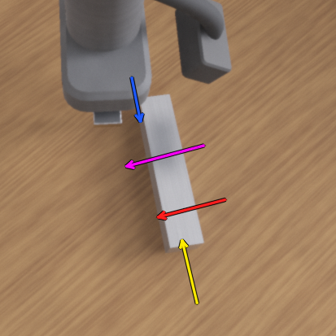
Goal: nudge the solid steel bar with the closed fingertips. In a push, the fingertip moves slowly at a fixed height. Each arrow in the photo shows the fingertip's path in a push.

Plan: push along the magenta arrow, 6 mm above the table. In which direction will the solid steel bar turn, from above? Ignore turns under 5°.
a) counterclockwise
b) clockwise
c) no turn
a
